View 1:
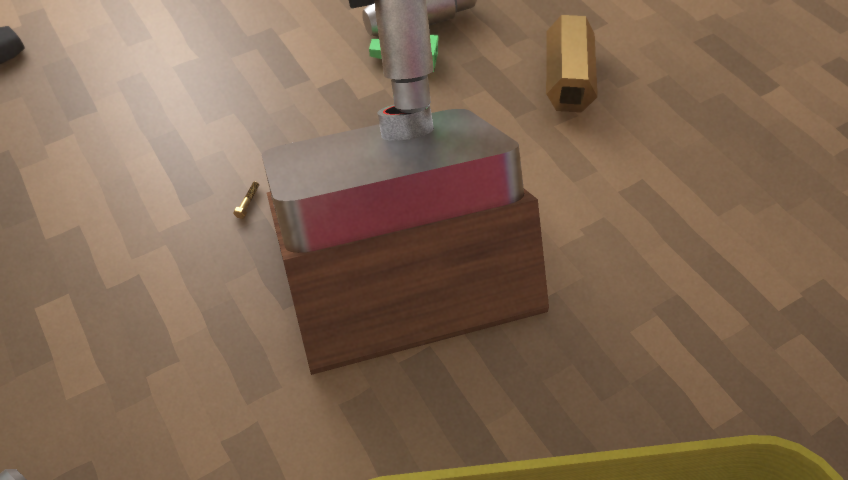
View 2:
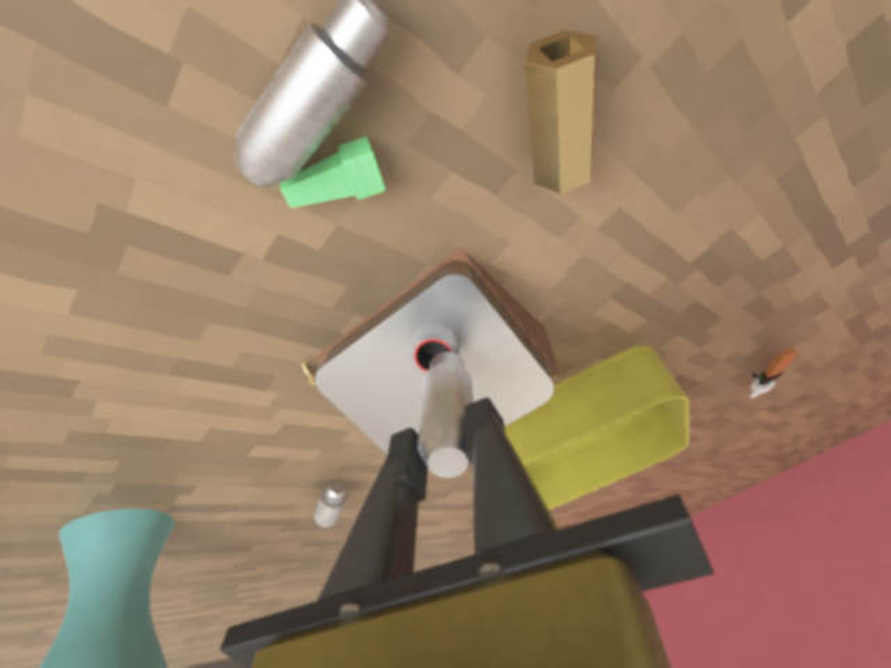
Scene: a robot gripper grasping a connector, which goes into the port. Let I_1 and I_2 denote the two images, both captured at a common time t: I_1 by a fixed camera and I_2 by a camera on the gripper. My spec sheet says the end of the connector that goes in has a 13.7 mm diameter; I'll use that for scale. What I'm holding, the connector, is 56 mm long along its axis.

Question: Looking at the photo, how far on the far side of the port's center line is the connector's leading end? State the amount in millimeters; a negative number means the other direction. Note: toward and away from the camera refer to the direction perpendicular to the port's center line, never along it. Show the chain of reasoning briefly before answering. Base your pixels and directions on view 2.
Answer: View 2: tip at [447, 363], port at [433, 356]
View 1: tip at [413, 109], port at [403, 108]
Let g be the gap along the axis, d the offset away from view 2's camera, and s the offset to the right in view 2
s ≈ 5.8 mm
In view 2 it looks 2.0 mm out along the axis: 0.5 g + 0.87 d - 0.03 s = 2.0
In view 1 it looks -0.8 mm out along the axis: 0.97 g - 0.19 d - 0.13 s = -0.8
Solving: g = 0.4 mm, d = 2.3 mm
Final answer: 2.3
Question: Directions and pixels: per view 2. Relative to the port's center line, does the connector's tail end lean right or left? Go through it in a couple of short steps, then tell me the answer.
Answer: Tip at [447, 363]
50 mm back along its center line: [447, 449]
If it were straight, that would be at [439, 446]
The difference has a component of 8.8 px right
At about 3.26 px/mm, that's 8.8 / 3.26 = 2.7 mm
Its tail end leans asin(2.7 / 50) = 3° that way, so its tip points left
Final answer: Right
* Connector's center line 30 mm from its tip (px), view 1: [403, 28]
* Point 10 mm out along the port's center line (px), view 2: [431, 369]
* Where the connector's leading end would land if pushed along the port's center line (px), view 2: [447, 363]
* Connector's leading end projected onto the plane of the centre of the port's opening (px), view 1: [413, 110]
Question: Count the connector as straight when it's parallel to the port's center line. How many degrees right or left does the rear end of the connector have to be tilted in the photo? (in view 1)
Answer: 2° left.
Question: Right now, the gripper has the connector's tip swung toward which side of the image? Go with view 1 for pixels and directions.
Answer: Left
